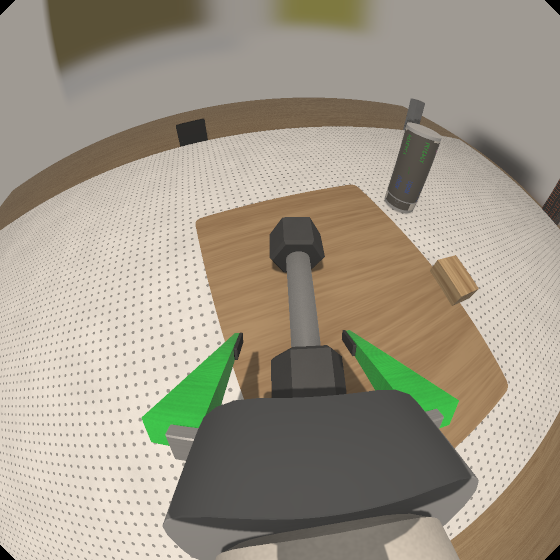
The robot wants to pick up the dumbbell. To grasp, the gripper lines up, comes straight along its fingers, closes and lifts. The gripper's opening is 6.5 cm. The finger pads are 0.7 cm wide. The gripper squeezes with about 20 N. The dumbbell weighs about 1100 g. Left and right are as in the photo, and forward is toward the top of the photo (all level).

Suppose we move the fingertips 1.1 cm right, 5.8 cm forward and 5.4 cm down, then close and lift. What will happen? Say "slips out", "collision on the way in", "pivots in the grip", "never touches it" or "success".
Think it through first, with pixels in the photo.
Open fingertips: (266, 302) and (332, 301)
Their height above the table: 1.1 cm
Way in: clear.
The fingers overlap it by 4.0 cm from their tips.
Width at the pads: 2.3 cm
Once gripped, the pads press on it head-on.
Weight: about 1100 g
Center of mass: (302, 301)
The pads can hold that.
Answer: success
